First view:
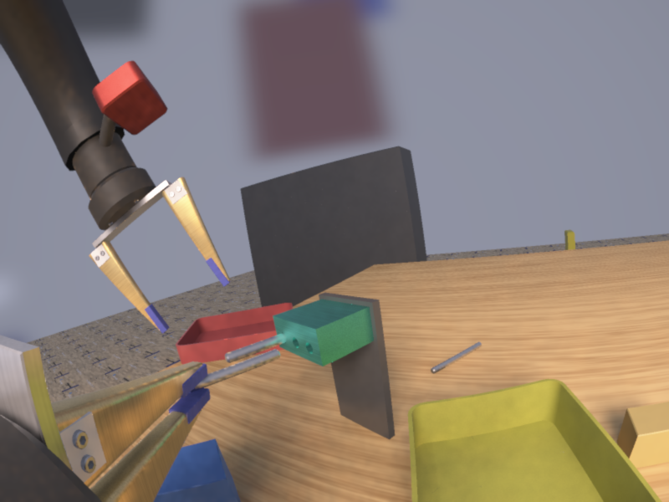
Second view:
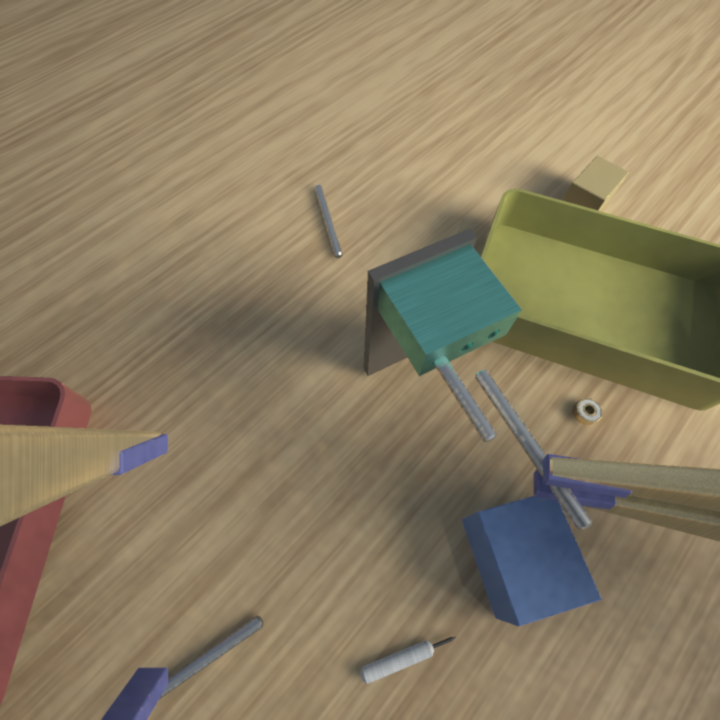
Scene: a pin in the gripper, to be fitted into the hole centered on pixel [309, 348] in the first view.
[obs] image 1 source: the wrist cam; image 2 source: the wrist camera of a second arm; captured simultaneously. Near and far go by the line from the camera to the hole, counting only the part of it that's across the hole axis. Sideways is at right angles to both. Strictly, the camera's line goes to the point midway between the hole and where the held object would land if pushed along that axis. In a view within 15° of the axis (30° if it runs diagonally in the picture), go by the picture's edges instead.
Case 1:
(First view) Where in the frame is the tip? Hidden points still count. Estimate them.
(278, 353)
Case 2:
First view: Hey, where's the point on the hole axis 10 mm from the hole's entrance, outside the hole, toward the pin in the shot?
(294, 354)
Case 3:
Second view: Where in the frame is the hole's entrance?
(493, 334)
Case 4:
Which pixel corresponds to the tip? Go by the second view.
(479, 372)
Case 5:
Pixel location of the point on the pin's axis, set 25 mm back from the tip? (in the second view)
(513, 420)
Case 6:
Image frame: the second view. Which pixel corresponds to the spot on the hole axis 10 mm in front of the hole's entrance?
(506, 351)
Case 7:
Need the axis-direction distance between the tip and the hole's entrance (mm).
12.4
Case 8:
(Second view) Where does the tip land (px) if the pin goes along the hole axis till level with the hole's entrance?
(464, 350)
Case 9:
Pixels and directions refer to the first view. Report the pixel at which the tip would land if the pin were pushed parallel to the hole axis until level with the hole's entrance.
(295, 346)
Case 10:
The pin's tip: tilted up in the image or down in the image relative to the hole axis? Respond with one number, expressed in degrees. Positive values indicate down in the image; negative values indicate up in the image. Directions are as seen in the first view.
0
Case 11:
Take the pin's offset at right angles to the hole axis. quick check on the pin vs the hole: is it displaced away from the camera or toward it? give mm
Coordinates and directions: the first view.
away from the camera, 14.8 mm
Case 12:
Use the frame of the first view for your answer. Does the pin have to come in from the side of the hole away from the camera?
Yes
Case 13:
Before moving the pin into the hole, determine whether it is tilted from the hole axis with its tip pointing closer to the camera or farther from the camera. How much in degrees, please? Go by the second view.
0°
